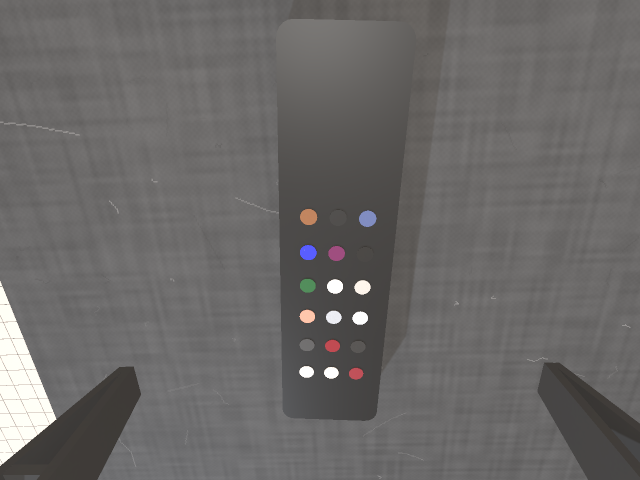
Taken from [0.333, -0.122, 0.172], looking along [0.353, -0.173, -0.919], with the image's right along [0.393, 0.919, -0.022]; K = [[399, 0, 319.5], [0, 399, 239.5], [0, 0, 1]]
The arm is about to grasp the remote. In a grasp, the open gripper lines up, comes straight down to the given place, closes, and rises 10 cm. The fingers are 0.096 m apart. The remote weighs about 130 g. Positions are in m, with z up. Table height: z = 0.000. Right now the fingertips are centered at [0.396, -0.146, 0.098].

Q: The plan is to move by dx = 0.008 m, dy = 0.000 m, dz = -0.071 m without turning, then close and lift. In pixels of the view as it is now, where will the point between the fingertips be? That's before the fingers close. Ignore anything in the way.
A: [339, 269]

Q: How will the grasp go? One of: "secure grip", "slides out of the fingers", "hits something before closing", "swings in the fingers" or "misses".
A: misses
